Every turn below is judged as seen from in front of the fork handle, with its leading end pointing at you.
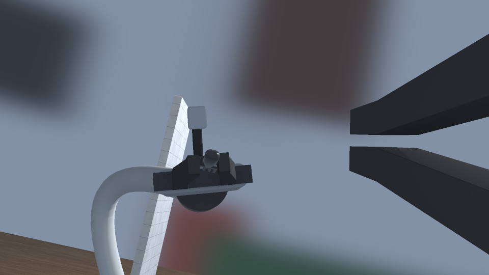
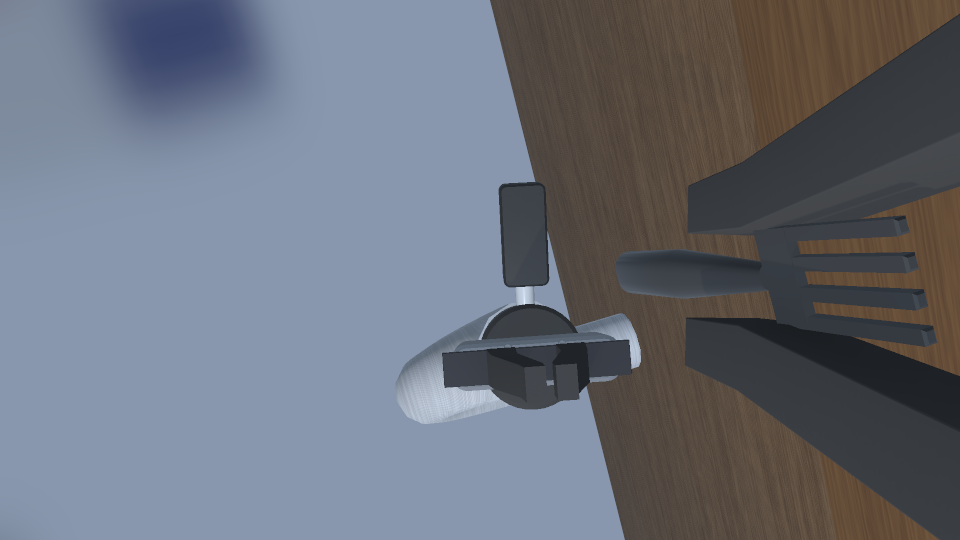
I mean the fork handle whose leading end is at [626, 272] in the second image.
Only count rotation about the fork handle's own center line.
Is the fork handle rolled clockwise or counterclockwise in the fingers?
Clockwise

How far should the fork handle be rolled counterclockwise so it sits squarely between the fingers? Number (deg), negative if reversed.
17
